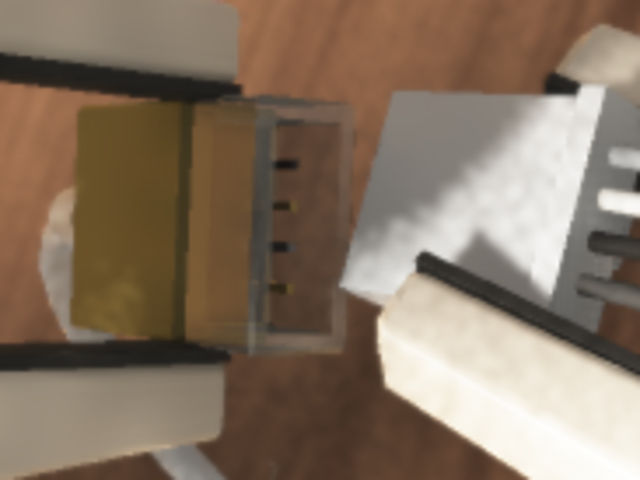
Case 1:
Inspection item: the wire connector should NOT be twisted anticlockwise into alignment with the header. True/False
False
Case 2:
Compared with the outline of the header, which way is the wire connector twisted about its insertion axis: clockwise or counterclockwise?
It's twisted clockwise.
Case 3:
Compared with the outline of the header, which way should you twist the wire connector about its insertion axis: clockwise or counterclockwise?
Twist it counterclockwise.
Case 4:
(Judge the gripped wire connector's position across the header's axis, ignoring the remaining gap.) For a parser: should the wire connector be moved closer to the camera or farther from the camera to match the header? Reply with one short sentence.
It should be moved closer to the camera.
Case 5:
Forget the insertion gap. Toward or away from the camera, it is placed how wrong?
Too far away from the camera
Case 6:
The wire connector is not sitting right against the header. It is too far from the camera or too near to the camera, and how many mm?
Too far from the camera, by 7.0 mm.
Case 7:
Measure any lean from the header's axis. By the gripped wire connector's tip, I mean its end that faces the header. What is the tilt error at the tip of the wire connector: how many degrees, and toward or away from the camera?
9° toward the camera
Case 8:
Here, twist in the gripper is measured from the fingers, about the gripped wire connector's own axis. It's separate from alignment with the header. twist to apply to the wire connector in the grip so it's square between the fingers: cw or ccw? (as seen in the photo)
cw
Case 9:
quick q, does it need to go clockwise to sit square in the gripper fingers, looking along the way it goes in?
yes
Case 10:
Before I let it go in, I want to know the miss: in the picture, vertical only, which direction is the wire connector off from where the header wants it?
Up
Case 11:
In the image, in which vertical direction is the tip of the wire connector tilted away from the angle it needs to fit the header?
Up
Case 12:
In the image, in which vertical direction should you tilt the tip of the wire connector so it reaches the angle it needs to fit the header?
Down
